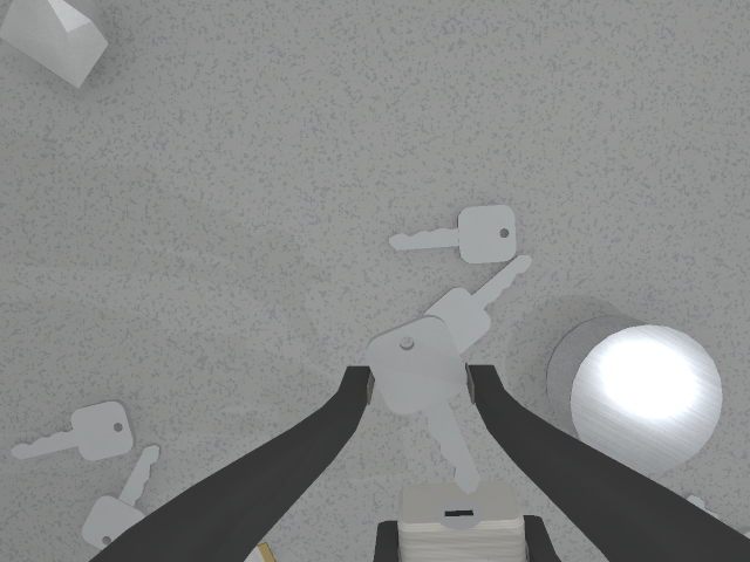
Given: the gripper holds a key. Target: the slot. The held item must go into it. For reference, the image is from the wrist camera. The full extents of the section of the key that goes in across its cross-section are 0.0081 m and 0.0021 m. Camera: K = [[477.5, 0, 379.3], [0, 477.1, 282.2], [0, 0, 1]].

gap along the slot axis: 9.6 mm
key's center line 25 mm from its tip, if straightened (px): x=464, y=410
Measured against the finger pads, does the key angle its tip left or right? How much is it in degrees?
right, 21°
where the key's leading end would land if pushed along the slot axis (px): x=472, y=519
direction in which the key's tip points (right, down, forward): [0.39, 0.91, 0.15]
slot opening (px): x=458, y=513
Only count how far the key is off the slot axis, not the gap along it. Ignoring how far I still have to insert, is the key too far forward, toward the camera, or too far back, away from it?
It's too far forward.
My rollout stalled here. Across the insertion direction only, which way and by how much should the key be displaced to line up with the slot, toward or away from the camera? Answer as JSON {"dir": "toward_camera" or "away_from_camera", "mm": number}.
{"dir": "away_from_camera", "mm": 2.6}
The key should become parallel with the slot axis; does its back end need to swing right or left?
right
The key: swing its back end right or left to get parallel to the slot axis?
right
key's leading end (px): x=470, y=490
